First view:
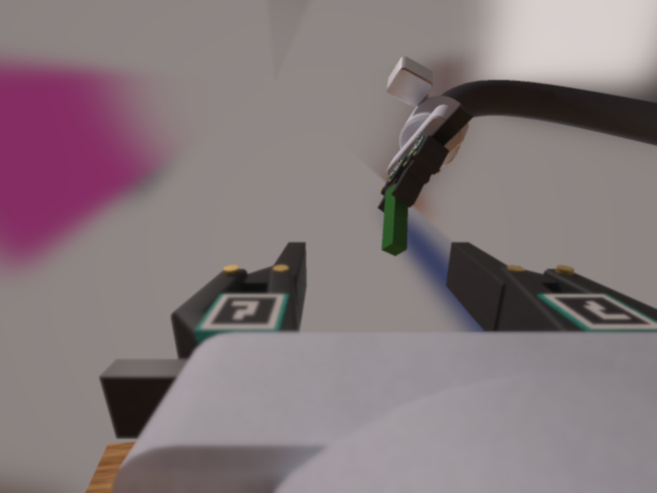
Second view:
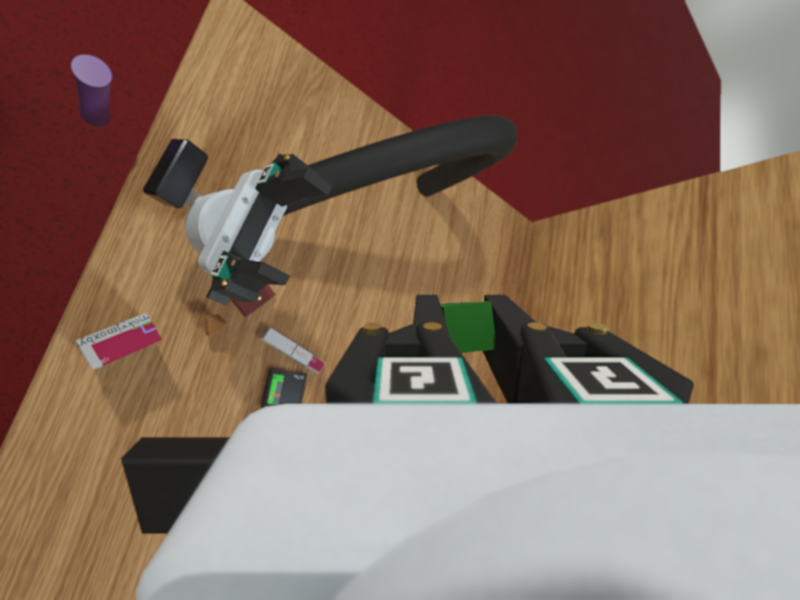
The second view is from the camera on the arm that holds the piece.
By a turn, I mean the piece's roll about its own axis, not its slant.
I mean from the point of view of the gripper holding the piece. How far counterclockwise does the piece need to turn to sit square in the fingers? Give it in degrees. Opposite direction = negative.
-7
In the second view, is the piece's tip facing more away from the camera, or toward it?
Away
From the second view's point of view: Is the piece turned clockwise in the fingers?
No
